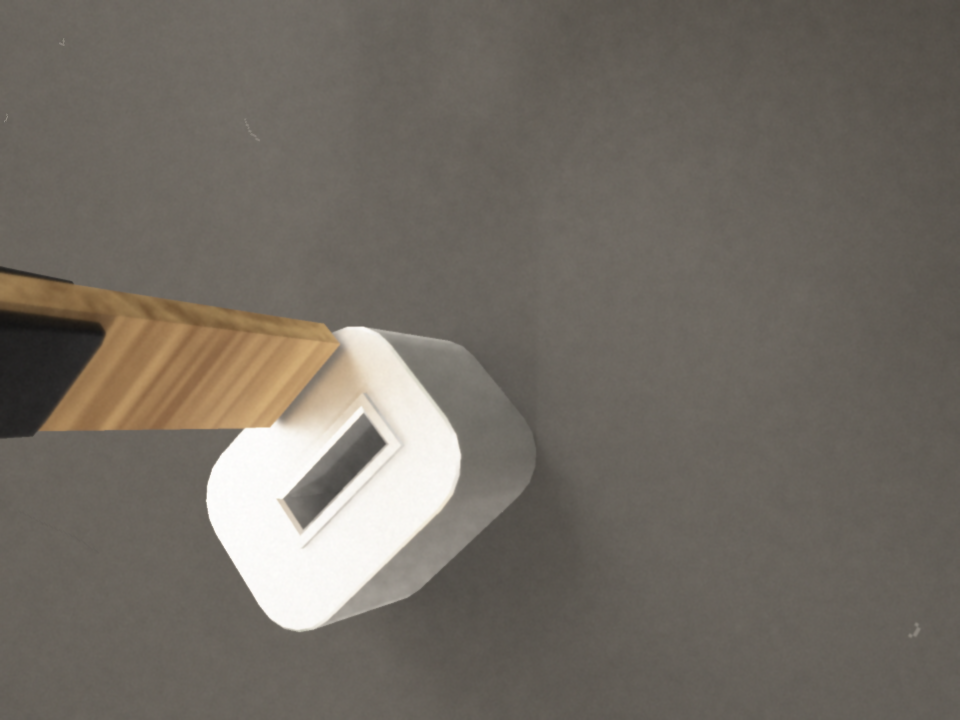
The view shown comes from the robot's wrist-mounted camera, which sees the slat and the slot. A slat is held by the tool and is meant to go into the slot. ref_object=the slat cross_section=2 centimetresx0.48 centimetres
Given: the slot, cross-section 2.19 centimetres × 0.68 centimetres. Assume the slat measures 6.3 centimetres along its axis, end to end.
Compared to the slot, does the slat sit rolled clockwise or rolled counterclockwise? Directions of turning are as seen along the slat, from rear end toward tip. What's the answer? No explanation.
counterclockwise
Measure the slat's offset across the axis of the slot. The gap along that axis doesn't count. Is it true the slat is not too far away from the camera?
No
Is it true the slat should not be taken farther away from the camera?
Yes
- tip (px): [297, 376]
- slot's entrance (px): [330, 472]
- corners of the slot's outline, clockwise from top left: [361, 412], [384, 444], [300, 530], [279, 498]
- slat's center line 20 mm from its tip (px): [210, 370]
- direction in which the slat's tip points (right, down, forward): [0.46, 0.06, 0.89]
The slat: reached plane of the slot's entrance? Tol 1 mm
yes
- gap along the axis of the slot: 0.1 mm
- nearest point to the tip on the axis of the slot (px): [329, 472]
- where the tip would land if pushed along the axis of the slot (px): [298, 376]
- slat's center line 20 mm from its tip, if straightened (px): [210, 370]
